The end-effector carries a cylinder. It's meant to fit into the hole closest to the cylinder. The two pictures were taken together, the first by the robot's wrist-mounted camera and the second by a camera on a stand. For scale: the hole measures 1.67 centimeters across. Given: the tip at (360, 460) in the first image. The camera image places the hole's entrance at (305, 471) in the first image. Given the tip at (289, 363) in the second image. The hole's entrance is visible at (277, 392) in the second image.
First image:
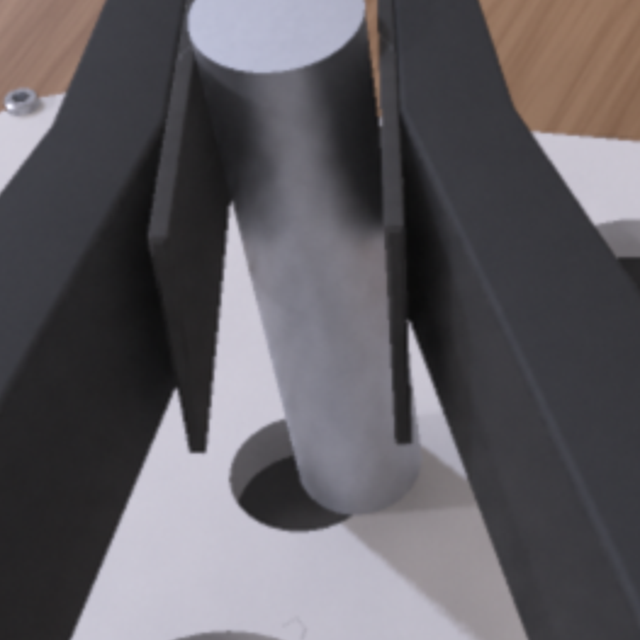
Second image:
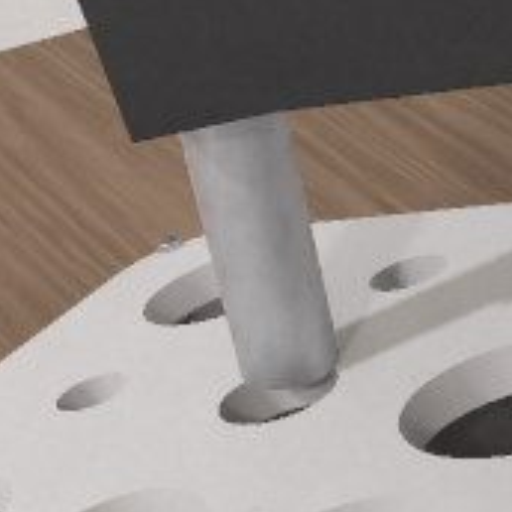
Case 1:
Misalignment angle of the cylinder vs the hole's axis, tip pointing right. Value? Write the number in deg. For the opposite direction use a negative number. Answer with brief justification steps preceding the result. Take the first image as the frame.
Tip at (360, 460)
50 mm back along its center line: (299, 137)
If it were straight, that would be at (331, 81)
The difference has a component of 37.5 px left
At about 11.81 px/mm, that's 37.5 / 11.81 = 3.2 mm
Its tail end leans asin(3.2 / 50) = 4° that way, so its tip points right
Answer: 4
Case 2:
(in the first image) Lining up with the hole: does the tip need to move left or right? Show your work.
Tip at (360, 460), hole at (305, 471)
Gap along the axis ≈ 1.2 mm
Pushed straight in, it lands at (360, 467)
Its miss has a component of 55.5 px right
Scale that way ≈ 9.15 px/mm
Offset = 55.5 / 9.15 = 6.1 mm
Answer: left
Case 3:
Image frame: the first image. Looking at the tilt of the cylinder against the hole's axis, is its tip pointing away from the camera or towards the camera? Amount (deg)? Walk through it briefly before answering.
Tip at (360, 460)
50 mm back along its center line: (299, 137)
If it were straight, that would be at (331, 81)
The difference has a component of 47.4 px towards the camera
At about 6.81 px/mm, that's 47.4 / 6.81 = 7.0 mm
Its tail end leans asin(7.0 / 50) = 8° that way, so its tip points away from the camera
Answer: 8 degrees away
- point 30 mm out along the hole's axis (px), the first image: (282, 267)
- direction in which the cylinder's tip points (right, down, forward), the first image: [0.07, 0.66, 0.75]
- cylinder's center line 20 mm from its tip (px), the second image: (258, 232)
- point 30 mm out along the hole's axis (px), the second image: (201, 188)
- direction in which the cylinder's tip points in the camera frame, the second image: [0.29, 0.86, 0.41]
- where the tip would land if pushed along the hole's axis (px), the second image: (292, 371)
